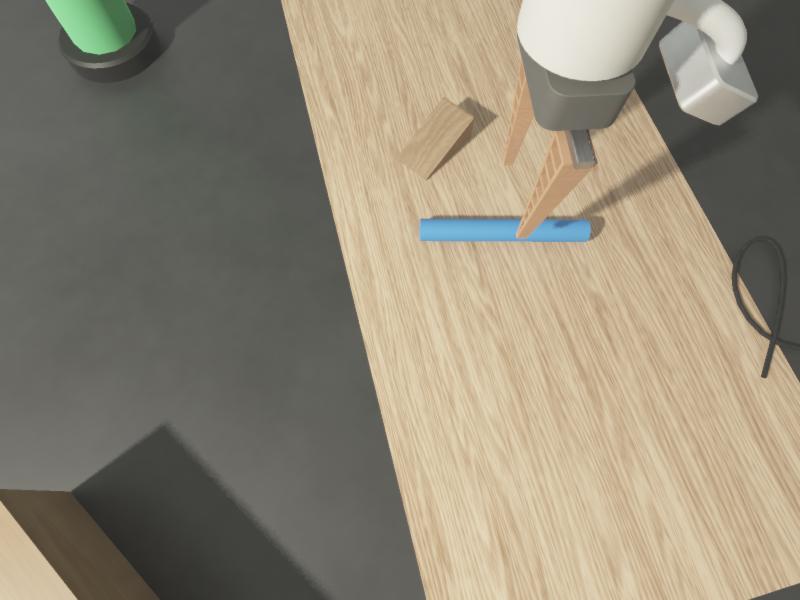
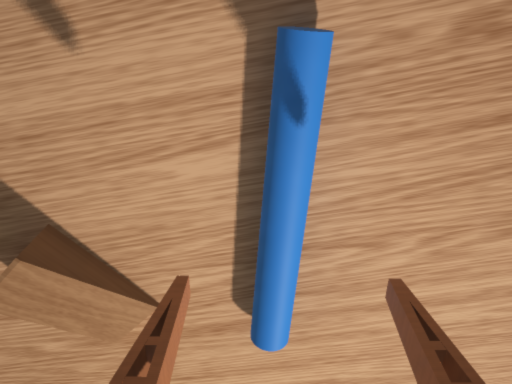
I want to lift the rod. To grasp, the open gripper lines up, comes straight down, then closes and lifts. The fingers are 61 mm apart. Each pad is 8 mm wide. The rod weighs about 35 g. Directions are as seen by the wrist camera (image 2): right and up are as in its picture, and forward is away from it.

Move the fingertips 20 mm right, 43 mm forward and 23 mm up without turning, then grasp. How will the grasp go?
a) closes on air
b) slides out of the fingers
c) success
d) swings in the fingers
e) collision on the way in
c

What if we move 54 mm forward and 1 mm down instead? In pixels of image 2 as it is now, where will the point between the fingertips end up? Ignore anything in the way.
(278, 259)
